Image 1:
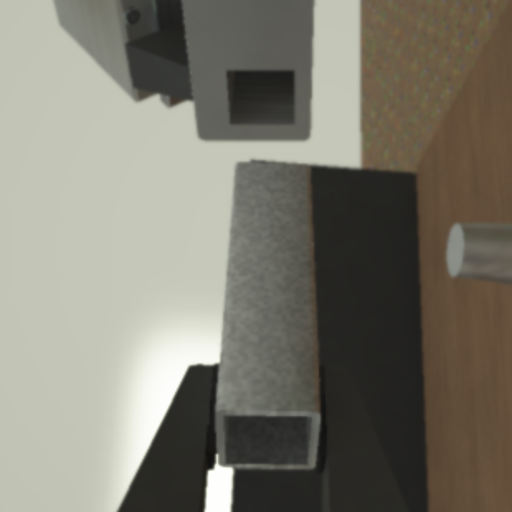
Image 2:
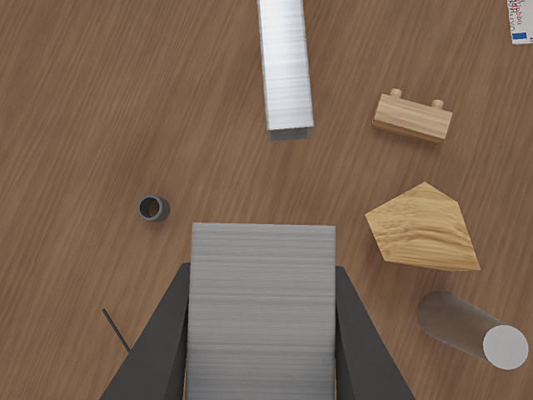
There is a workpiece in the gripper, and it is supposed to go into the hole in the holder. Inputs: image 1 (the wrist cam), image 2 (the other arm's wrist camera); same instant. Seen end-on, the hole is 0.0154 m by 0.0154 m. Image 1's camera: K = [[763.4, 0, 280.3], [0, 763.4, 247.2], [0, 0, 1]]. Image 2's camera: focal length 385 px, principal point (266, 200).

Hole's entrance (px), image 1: (261, 98)
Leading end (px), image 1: (271, 192)
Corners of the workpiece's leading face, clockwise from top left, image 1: (234, 161), (310, 163), (306, 221), (235, 219)
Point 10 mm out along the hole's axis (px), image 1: (259, 125)
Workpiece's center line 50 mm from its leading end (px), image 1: (268, 390)
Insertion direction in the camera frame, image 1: [0.02, -0.74, 0.67]
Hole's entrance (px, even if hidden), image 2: (286, 226)
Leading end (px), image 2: (289, 134)
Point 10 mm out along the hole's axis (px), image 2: (287, 195)
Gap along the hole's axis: 30.5 mm
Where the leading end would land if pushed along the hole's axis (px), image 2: (288, 227)
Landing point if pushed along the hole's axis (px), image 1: (274, 101)
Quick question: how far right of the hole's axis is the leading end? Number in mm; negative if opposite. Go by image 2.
0.6
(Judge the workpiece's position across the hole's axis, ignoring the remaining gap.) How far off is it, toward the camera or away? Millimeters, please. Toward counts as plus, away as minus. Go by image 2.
-3.1 mm
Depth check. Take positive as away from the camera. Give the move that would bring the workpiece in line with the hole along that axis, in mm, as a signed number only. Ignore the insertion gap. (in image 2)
-3.1
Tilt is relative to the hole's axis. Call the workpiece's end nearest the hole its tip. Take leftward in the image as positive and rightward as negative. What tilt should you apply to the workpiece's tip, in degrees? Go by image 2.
6°
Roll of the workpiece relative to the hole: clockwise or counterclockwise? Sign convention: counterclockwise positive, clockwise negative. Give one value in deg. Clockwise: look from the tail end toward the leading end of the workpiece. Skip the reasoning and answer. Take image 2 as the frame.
-2
